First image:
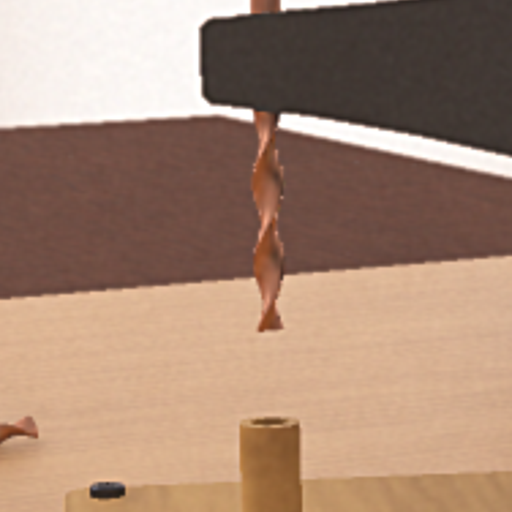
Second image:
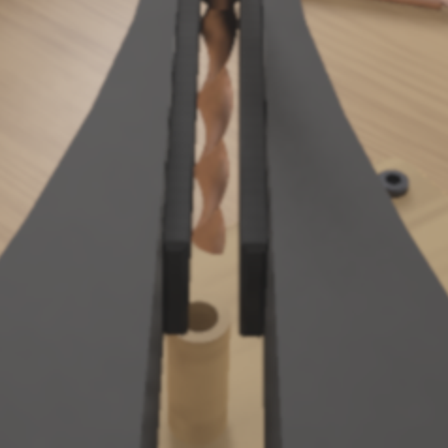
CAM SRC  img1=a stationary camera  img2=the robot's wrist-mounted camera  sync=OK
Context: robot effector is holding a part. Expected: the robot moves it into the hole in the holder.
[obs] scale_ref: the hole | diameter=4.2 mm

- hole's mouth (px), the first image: [269, 421]
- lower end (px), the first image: [270, 330]
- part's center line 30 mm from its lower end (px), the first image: [265, 48]
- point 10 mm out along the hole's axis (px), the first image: [267, 330]
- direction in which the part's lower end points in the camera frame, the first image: [0.02, 0.98, 0.21]
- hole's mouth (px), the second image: [198, 316]
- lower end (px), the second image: [208, 246]
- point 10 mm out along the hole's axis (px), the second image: [199, 247]
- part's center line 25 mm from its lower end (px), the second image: [217, 47]
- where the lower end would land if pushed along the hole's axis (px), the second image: [207, 316]
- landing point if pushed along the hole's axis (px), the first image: [272, 420]
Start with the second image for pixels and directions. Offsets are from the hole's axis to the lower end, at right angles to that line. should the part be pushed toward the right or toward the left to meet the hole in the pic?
toward the left
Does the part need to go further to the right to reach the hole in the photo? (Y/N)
N
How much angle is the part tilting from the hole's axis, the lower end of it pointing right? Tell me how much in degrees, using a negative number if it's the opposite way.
-1
